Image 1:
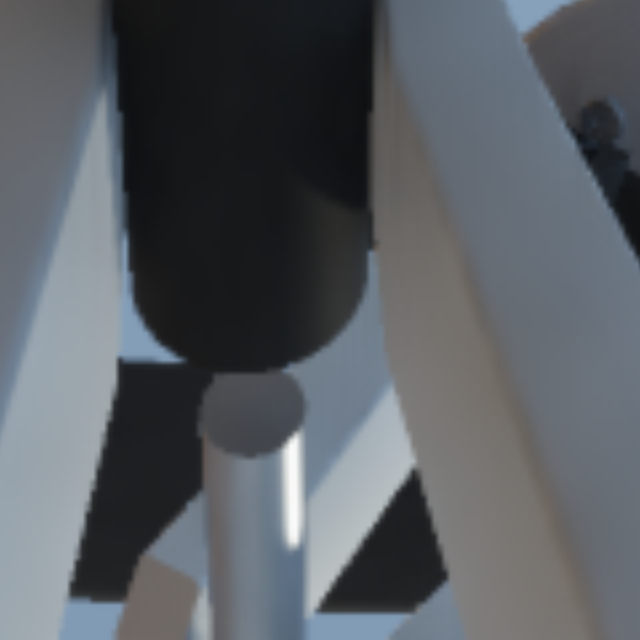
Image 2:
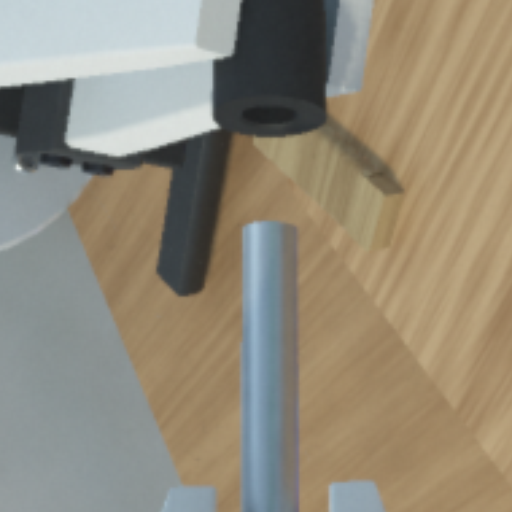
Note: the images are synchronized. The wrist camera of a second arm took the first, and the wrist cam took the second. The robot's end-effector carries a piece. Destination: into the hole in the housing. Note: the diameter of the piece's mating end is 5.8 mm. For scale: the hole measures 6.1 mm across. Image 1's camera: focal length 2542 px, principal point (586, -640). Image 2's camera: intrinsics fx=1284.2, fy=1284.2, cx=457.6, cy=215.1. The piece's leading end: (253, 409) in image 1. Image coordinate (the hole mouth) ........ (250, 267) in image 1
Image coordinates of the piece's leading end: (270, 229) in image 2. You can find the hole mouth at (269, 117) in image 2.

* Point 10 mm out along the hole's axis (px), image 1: (252, 380)
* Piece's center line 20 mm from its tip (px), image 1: (258, 603)
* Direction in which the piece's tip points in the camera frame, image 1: [0.06, -0.82, -0.57]
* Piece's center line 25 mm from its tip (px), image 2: (270, 467)
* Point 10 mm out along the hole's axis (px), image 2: (269, 204)
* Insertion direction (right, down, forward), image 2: [-0.04, -0.96, 0.29]
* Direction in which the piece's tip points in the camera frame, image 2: [-0.04, -0.96, 0.29]
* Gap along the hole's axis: 13 mm
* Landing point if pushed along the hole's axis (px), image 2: (269, 117)
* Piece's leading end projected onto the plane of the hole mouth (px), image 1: (249, 268)
